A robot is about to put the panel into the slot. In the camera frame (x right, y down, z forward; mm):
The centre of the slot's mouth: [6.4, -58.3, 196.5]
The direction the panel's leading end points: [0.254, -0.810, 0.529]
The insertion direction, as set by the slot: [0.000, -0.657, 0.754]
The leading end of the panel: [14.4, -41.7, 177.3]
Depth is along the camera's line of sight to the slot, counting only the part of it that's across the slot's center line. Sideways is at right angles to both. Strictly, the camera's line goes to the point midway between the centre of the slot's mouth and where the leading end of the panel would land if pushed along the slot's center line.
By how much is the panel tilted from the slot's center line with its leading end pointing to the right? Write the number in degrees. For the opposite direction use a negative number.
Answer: 17
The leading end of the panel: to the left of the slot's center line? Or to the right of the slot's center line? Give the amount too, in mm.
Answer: 8 mm right
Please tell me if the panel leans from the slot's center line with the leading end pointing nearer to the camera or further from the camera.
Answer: nearer
